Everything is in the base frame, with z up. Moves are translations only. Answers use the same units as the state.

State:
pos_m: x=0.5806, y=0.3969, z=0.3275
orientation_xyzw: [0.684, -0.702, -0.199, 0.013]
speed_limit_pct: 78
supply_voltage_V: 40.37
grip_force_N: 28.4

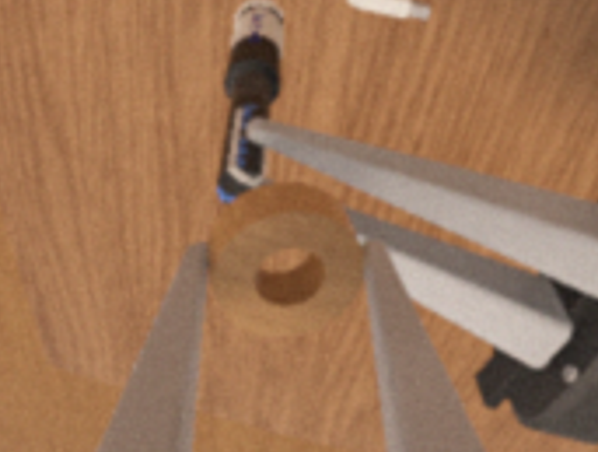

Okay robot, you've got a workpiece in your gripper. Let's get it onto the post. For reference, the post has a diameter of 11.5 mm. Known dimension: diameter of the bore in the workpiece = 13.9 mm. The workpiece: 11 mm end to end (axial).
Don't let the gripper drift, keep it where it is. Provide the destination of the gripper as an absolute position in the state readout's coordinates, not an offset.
x=0.5806, y=0.3969, z=0.3275
